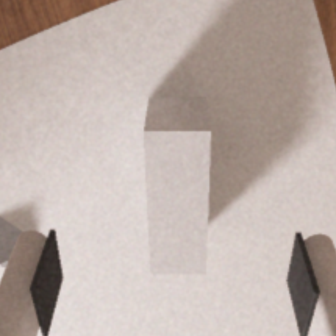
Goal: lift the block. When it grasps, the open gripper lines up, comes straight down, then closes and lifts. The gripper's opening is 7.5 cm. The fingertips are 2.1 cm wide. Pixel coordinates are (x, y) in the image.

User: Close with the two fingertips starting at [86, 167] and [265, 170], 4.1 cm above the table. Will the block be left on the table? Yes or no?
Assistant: Yes
